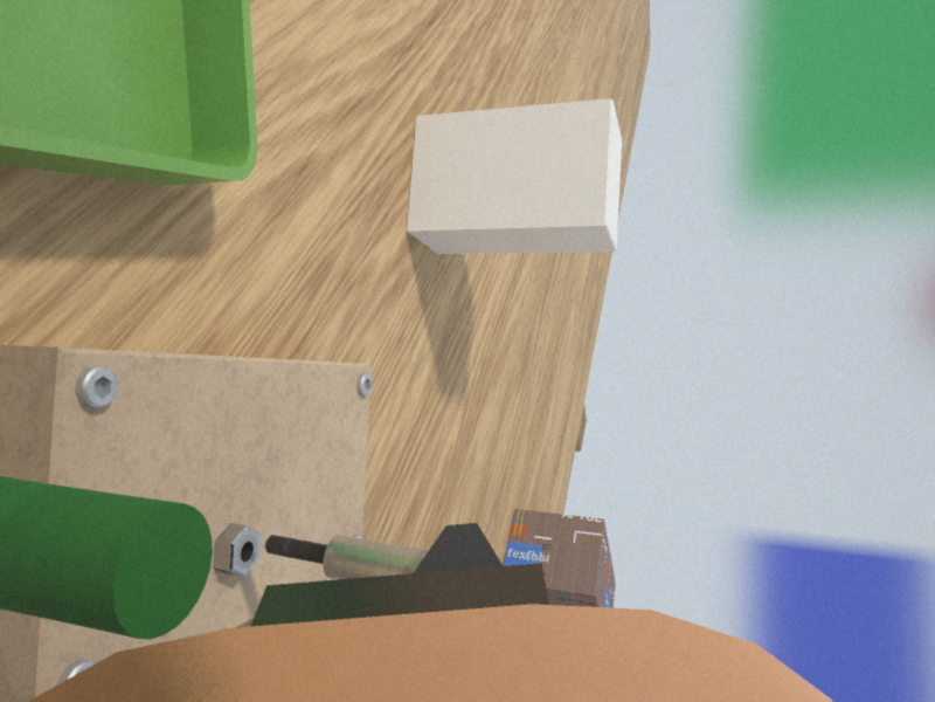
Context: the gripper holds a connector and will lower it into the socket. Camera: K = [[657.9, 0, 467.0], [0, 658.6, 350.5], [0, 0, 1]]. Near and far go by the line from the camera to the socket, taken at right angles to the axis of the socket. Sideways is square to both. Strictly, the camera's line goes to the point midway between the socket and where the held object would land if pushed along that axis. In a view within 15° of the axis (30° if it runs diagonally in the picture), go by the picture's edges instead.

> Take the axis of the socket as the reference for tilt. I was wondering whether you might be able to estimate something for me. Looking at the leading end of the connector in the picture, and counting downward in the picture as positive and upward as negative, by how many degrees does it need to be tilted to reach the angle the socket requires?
+2°
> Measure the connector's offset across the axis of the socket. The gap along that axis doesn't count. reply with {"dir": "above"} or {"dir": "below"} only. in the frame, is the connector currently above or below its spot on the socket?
{"dir": "above"}
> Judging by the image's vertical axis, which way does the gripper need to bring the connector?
Down
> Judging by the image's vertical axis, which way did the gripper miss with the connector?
Up
